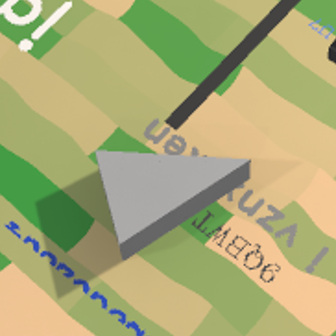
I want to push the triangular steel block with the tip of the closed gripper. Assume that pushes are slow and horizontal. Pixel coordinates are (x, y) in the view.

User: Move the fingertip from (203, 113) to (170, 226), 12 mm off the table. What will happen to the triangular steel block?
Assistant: It slides, and turns clockwise by about 65° (seen from above).
